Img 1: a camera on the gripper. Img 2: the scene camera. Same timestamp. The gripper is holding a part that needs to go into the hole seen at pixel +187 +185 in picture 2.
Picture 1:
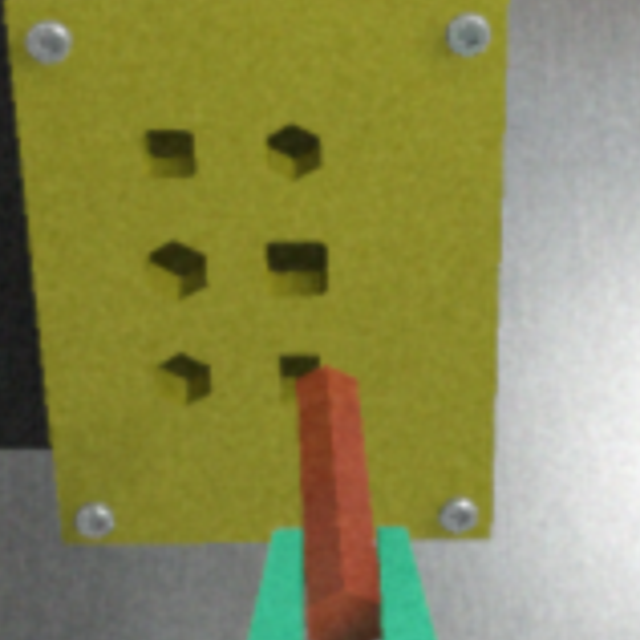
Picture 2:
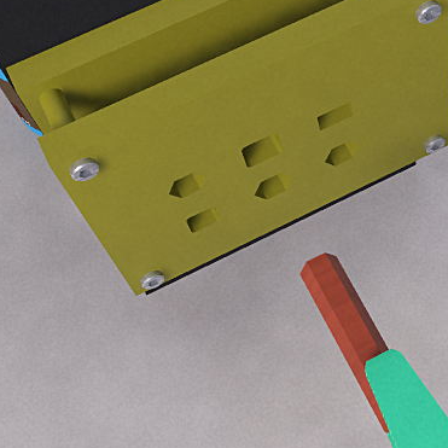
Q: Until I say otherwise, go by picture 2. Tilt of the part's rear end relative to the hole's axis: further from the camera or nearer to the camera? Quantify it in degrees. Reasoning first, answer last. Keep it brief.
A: Leading end at (318, 264)
20 mm back along its center line: (360, 342)
If it were straight, that would be at (360, 343)
The difference has a component of 1.4 px nearer to the camera
At about 1.71 px/mm, that's 1.4 / 1.71 = 0.8 mm
Its rear end leans asin(0.8 / 20) = 2° that way, so its leading end points further from the camera
Final answer: nearer, 2 deg

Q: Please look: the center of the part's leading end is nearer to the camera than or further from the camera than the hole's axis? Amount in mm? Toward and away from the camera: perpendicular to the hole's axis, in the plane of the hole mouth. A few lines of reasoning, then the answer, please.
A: Picture 2: leading end at (318, 264), hole at (187, 185)
Picture 1: leading end at (326, 394), hole at (292, 152)
Let g be the gap along the axis, d the offset away from picture 2's camera, and s the offset to the right in picture 2
s ≈ 16.9 mm
In picture 2 it looks 26.8 mm out along the axis: 0.86 g + 0.52 d - 0.02 s = 26.8
In picture 1 it looks 5.4 mm across the axis (right is positive): -0.99 d + 0.12 s = 5.4
Solving: g = 33.6 mm, d = -3.4 mm
Final answer: nearer, 3.4 mm

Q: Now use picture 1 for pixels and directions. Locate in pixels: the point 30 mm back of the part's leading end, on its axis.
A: (339, 560)

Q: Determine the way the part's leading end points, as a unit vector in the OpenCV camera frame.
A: [-0.04, -0.39, 0.92]

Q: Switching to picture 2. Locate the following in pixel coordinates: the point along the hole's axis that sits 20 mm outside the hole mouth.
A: (223, 256)

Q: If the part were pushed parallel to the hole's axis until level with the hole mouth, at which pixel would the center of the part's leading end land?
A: (252, 144)

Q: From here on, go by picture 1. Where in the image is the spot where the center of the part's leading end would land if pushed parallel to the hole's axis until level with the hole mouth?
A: (326, 257)
